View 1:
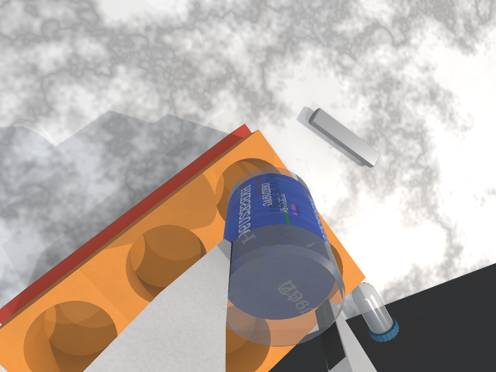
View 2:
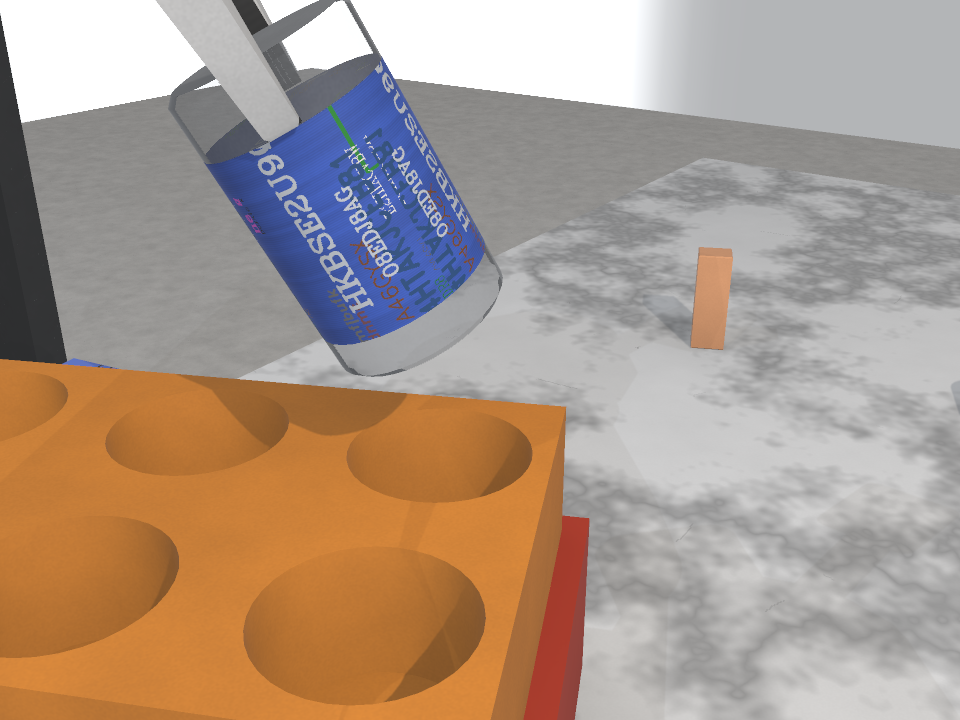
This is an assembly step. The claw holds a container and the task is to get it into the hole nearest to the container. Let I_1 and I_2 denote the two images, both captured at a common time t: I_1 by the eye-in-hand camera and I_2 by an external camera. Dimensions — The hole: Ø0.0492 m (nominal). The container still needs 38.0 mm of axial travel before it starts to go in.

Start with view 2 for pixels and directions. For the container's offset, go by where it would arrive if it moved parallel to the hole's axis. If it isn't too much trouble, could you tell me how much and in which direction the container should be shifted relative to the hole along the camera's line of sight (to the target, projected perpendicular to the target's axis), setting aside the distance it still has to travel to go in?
1.7 mm away from the camera
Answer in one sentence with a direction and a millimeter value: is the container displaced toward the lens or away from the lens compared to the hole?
It is displaced 1.7 mm toward the lens.
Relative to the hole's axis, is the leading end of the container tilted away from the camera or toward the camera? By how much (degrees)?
Away, 4°
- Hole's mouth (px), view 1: (252, 195)
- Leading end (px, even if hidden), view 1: (269, 204)
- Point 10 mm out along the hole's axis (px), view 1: (256, 196)
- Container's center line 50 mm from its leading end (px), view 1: (275, 258)
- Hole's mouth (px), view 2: (439, 451)
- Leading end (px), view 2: (424, 322)
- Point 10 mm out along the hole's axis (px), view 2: (439, 418)
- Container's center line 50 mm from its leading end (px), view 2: (317, 148)
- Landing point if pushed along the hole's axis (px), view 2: (428, 455)
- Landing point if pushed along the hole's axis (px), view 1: (251, 200)
